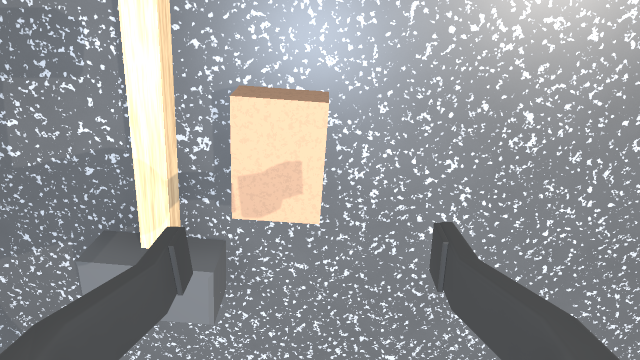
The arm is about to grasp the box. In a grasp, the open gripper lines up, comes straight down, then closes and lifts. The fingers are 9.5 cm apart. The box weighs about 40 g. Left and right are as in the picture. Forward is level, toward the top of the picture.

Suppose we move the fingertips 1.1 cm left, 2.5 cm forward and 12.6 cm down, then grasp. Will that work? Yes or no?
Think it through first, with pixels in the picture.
Open fingertips: (224, 109) and (371, 106)
Their height above the table: 1.5 cm
Way in: clear.
The fingers overlap it by 1.7 cm from their tips.
Width at the pads: 6.2 cm
Once gripped, the pads press on it about 5° from head-on.
Weight: about 40 g
Center of mass: (279, 155), 3.4 cm horizontally from the middle of where it's gripped
The pads can hold that.
Answer: Yes
